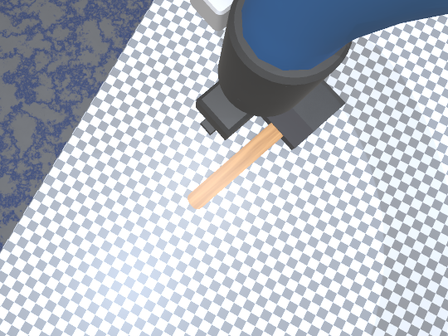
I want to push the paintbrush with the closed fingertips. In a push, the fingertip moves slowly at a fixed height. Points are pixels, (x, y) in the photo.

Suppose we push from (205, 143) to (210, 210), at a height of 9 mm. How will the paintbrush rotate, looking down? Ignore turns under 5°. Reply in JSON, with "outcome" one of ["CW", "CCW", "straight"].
{"outcome": "CCW"}
